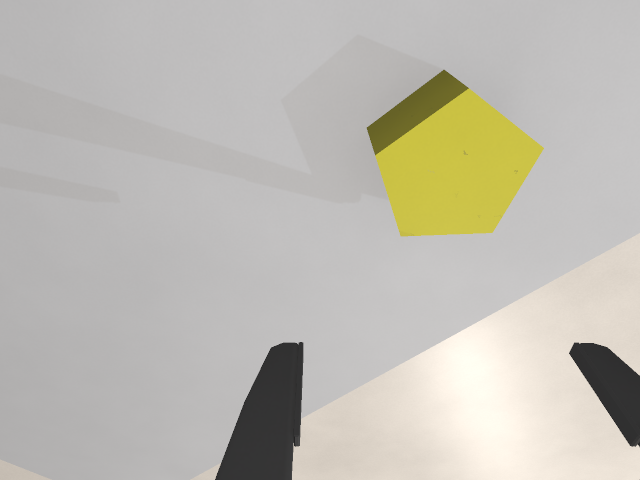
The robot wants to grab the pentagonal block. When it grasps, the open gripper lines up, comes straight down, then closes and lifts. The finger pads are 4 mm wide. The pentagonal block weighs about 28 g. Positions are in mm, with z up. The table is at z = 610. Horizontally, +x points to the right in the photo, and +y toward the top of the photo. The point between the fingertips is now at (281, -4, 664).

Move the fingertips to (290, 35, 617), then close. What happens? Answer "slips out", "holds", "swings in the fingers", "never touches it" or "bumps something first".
holds
